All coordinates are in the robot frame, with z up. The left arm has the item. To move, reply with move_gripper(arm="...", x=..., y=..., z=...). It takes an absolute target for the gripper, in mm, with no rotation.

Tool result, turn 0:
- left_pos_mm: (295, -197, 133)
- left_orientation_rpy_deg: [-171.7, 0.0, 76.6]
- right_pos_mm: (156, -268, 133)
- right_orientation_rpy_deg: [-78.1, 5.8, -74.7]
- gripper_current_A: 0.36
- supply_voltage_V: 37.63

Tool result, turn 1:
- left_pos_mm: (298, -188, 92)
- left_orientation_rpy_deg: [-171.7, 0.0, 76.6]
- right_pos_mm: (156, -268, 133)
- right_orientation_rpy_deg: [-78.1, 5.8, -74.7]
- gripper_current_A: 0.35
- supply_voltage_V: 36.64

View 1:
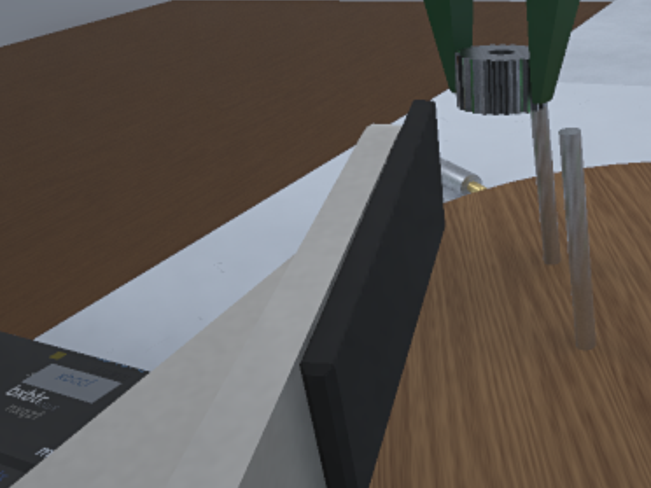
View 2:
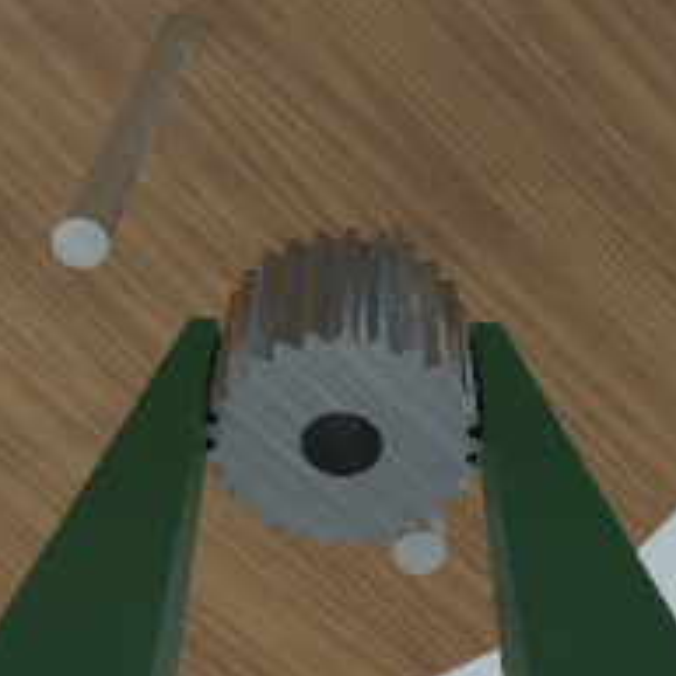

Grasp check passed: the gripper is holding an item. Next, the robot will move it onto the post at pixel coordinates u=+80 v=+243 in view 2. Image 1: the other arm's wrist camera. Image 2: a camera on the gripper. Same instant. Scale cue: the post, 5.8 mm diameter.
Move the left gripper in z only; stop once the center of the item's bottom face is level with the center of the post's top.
move_gripper(arm="left", x=298, y=-188, z=91)

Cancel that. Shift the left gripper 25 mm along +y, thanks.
move_gripper(arm="left", x=298, y=-163, z=92)
